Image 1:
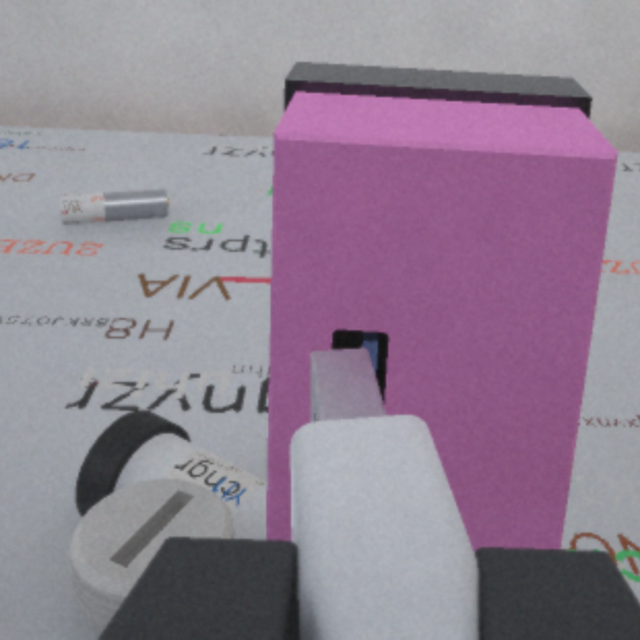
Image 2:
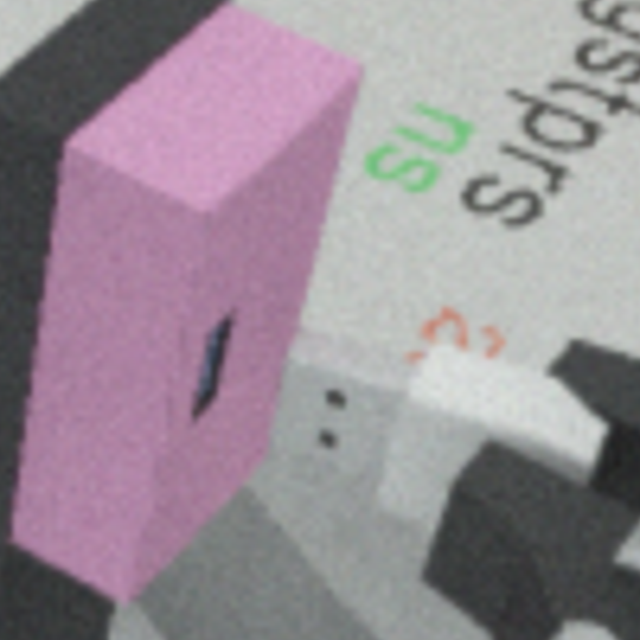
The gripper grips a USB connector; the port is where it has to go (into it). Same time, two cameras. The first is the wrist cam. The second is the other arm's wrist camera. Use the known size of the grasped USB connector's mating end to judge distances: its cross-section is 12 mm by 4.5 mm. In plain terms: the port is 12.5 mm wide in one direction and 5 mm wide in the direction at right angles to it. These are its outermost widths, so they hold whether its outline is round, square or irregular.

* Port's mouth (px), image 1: (357, 392)
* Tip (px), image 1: (339, 416)
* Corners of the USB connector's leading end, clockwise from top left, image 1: (310, 349), (367, 346), (366, 479), (311, 484)
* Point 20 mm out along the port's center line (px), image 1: (343, 563)
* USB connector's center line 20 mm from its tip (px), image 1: (377, 619)
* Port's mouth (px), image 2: (212, 367)
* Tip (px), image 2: (284, 386)
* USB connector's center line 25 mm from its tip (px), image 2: (534, 467)
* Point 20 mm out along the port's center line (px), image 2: (387, 457)
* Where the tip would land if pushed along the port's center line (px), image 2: (211, 349)
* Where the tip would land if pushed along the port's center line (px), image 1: (345, 360)

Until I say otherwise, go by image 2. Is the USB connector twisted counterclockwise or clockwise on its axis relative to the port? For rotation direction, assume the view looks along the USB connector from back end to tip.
Counterclockwise

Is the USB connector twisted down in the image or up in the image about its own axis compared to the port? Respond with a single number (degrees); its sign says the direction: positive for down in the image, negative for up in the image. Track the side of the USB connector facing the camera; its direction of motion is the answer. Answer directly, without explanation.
+2

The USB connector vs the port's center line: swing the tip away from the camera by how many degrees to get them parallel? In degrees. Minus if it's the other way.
+6

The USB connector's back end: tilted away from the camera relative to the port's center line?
Yes

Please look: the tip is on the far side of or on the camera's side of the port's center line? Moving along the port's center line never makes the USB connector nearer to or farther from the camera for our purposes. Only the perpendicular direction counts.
Camera's side

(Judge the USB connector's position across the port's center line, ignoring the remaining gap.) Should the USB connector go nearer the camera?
No
